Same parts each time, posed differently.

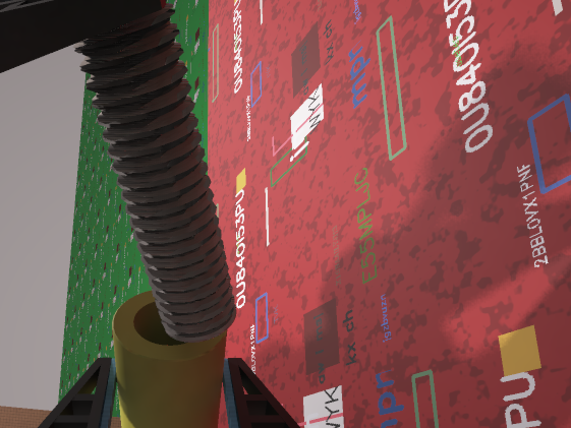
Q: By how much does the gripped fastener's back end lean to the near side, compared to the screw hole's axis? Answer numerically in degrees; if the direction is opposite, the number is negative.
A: -1.9
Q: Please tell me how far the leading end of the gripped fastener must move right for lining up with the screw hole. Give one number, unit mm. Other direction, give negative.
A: -8.3
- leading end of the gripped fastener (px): (200, 319)

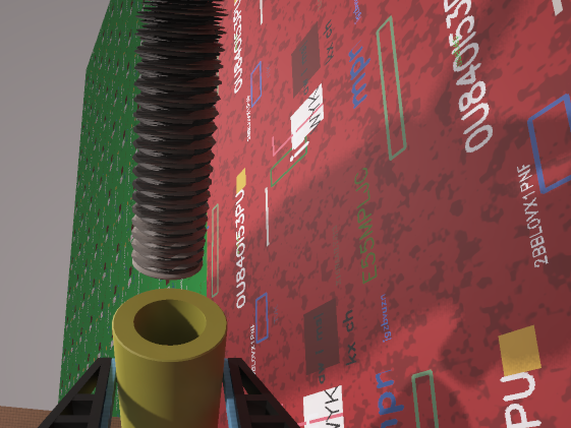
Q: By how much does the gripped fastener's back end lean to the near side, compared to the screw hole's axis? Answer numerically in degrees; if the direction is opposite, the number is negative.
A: -7.0
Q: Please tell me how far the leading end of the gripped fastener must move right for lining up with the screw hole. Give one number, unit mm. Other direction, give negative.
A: +0.7
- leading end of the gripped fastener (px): (167, 264)

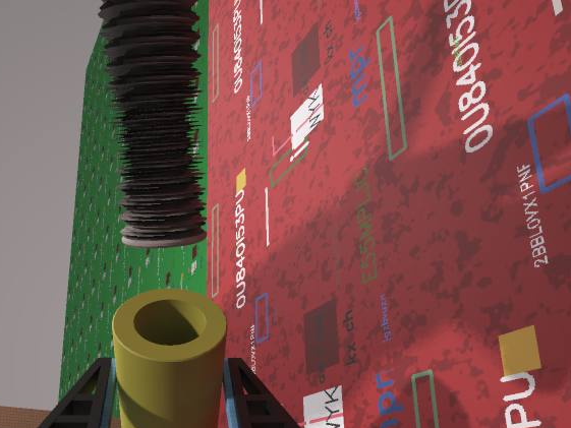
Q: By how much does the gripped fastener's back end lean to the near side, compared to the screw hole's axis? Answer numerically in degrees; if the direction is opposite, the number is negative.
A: -20.7
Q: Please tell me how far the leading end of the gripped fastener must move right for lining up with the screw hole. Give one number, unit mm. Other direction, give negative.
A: +1.3
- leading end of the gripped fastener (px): (164, 240)

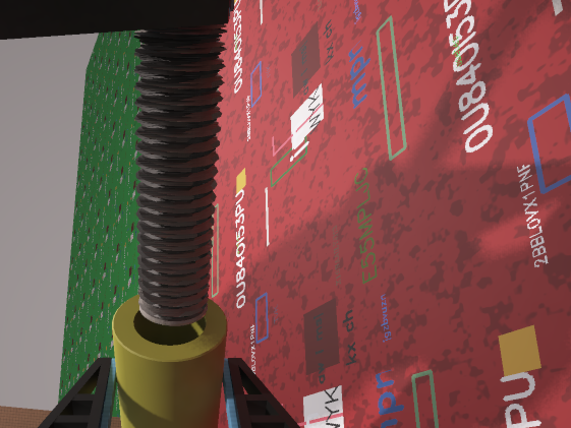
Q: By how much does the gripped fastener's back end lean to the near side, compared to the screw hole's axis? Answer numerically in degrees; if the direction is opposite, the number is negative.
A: -6.4
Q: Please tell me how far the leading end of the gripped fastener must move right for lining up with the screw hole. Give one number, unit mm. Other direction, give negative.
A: -0.9
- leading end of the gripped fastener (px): (173, 308)

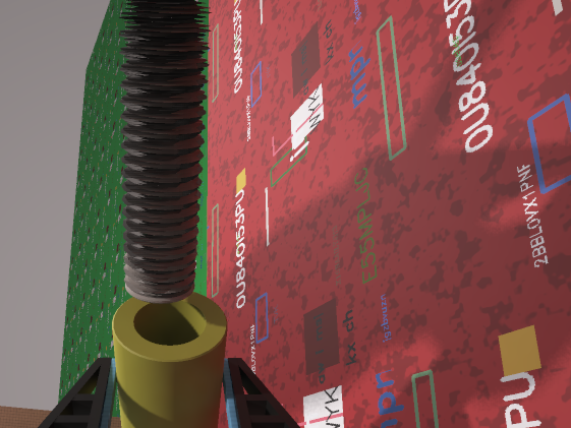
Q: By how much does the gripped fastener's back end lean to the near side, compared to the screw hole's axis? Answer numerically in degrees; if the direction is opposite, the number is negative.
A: -7.9
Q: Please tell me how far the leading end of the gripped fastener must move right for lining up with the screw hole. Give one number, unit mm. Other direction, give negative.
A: +2.8
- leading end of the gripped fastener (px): (159, 287)

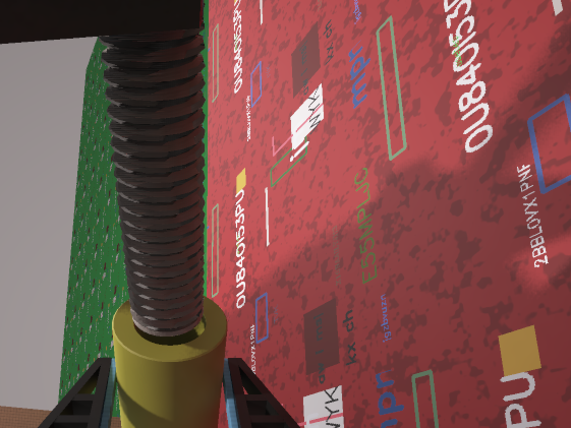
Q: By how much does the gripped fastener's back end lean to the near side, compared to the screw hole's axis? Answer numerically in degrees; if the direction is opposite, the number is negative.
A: +1.5
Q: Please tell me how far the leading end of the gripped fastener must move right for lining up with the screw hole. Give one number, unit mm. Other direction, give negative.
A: +0.6
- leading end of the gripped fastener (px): (167, 314)

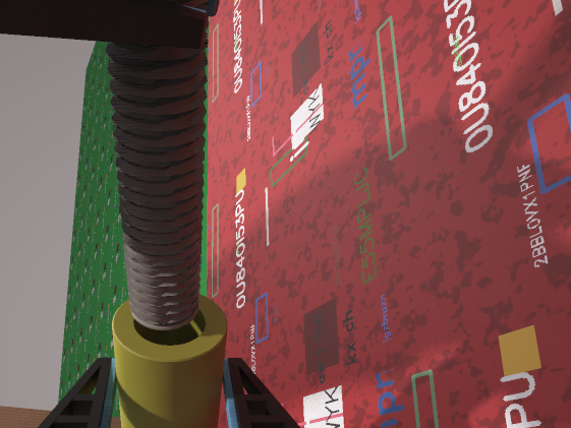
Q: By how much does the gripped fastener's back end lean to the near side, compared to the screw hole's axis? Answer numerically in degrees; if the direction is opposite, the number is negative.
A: +4.8
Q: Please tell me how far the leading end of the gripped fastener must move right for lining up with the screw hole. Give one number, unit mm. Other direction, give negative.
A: +1.5
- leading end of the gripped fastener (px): (164, 307)

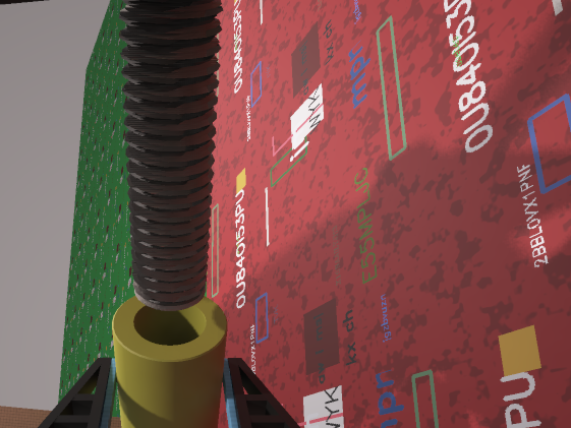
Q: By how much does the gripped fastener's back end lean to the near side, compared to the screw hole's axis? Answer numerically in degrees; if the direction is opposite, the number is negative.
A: 0.0
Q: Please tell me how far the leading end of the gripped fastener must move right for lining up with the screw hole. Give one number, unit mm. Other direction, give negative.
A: 0.0
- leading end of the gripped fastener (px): (170, 290)
